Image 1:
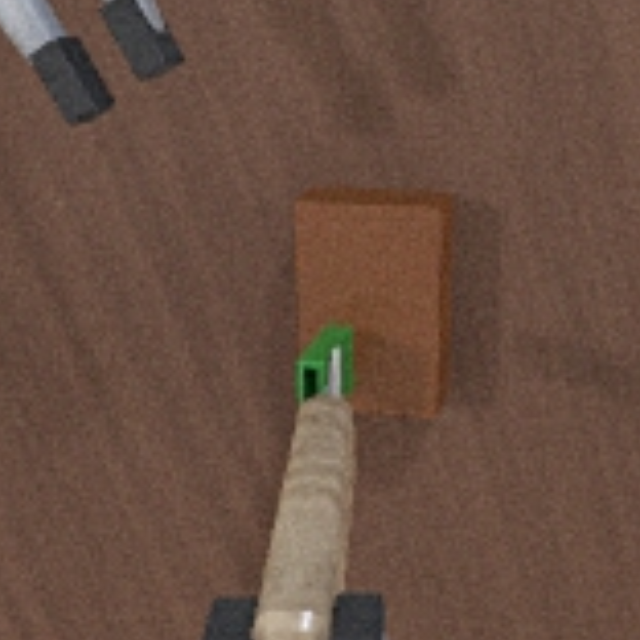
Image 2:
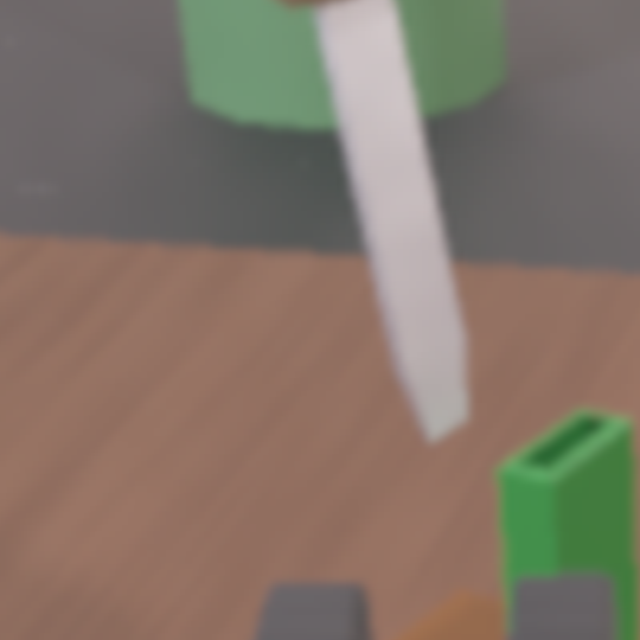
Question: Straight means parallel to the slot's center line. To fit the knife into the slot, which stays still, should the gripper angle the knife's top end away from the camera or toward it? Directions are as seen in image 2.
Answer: Angle the top end 7 degrees toward the camera.
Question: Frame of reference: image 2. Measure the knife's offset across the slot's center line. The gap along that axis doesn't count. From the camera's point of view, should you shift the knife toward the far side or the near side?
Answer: The far side
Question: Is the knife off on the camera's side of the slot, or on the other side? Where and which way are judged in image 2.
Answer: the camera's side
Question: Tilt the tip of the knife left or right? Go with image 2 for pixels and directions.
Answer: Left
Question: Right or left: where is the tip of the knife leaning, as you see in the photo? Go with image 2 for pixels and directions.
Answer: right
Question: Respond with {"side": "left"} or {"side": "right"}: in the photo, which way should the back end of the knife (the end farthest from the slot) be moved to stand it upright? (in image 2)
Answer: {"side": "right"}
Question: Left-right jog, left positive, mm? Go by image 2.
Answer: -12 mm
